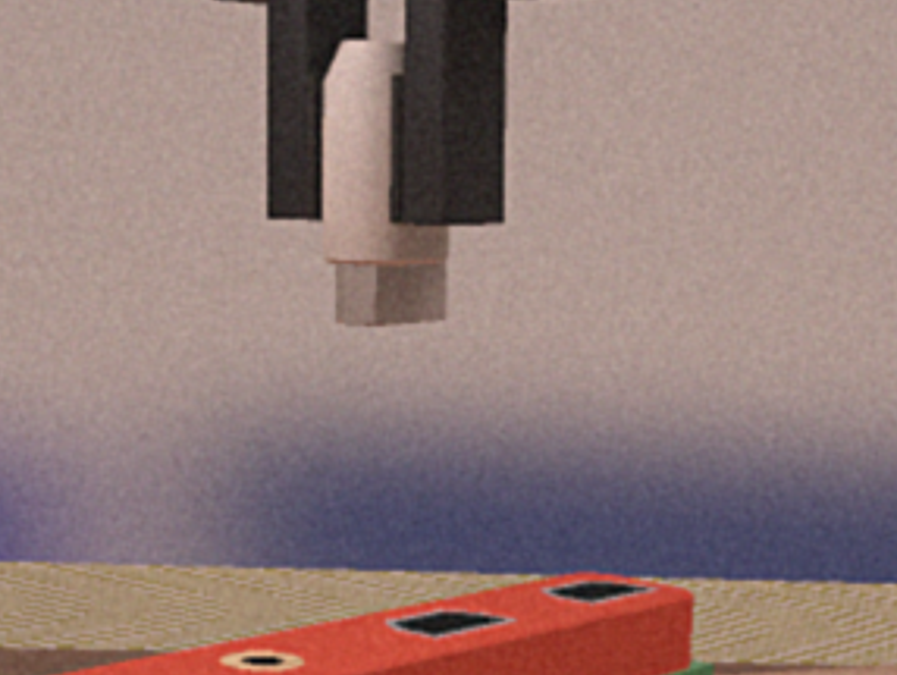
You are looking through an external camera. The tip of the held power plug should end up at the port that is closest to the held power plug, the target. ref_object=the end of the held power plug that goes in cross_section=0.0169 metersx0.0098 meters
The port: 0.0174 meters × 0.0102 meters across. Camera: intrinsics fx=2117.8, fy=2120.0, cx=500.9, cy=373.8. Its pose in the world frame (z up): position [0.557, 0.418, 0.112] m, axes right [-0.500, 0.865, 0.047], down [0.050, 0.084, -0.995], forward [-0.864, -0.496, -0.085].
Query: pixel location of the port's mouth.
x=445, y=622
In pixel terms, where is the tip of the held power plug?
x=385, y=321
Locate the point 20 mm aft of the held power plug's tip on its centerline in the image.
x=387, y=186
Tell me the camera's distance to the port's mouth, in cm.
31.5 cm
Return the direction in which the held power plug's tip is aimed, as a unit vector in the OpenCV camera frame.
[-0.02, 0.99, 0.10]
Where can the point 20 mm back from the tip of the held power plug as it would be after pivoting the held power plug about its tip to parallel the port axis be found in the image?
x=391, y=186
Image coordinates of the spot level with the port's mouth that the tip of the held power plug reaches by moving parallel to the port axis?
x=373, y=609
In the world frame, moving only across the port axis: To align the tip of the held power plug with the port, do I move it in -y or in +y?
+y
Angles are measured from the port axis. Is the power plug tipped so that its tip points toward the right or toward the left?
Its tip points toward the right.
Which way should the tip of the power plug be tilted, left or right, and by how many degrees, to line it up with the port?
Left, 2 degrees
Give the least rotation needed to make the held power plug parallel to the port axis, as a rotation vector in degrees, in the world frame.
[-1, -2, 0]
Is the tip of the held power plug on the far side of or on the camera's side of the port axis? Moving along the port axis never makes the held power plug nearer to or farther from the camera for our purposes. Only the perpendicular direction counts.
Far side
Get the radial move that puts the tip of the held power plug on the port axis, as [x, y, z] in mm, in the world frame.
[0.5, 13.0, 0.0]
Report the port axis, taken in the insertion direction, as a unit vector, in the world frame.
[0.00, 0.00, -1.00]
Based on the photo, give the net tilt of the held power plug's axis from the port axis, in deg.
2
